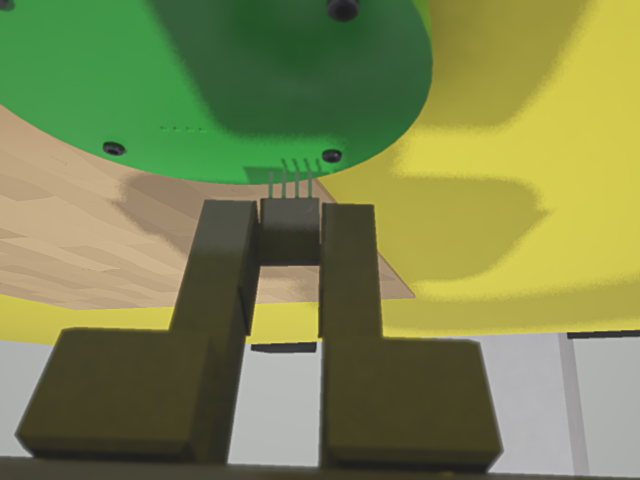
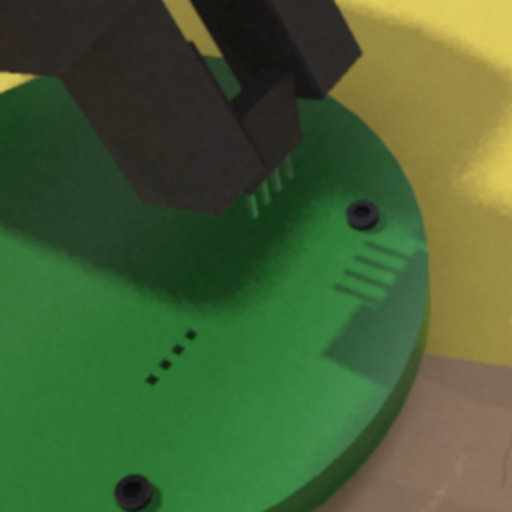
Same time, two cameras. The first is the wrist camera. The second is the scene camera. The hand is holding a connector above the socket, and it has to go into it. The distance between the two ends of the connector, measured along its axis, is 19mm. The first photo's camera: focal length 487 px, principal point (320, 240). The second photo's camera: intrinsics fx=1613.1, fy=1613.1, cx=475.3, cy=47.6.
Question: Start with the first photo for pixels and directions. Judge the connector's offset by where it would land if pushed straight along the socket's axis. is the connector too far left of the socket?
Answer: no
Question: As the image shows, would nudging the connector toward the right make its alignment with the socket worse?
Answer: Yes
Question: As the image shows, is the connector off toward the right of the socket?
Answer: Yes
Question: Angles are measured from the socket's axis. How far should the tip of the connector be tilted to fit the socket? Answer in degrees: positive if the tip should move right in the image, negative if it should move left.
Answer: +2°
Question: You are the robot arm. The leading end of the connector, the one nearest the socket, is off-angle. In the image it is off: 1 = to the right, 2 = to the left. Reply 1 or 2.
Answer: 2
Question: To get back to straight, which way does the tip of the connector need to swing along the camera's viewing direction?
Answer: Toward the camera
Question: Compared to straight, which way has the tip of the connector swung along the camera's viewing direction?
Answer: Away from the camera
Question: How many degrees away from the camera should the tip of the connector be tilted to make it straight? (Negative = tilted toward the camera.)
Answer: -3°
